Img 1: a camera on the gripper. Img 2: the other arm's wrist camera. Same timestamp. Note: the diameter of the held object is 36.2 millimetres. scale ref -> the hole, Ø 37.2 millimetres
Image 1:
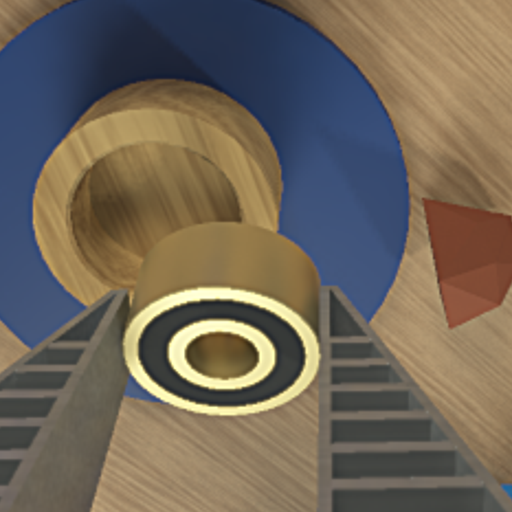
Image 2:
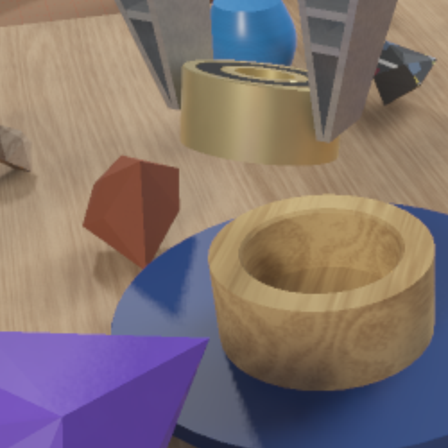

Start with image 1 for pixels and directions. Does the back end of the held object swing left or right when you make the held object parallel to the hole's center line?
Left
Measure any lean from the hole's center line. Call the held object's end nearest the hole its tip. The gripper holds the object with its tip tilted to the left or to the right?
The tip is tilted to the left.
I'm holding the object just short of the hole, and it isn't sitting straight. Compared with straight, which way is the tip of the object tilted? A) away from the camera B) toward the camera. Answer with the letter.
B
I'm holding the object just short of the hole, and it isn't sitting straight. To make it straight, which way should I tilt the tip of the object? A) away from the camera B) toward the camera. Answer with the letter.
A
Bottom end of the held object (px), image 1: [230, 289]
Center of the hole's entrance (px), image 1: [155, 224]
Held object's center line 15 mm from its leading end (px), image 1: [222, 349]
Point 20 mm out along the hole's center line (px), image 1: [137, 269]
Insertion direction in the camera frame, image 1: [-0.02, -0.34, 0.94]
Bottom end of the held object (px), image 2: [260, 147]
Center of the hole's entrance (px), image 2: [322, 248]
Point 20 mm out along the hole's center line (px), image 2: [316, 170]
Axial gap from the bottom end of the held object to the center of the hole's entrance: 19.7 mm
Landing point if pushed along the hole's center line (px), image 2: [268, 222]
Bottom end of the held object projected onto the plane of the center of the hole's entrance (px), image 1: [239, 243]
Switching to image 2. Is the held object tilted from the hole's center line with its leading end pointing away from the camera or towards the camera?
Towards
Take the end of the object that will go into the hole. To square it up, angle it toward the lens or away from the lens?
Away from the lens
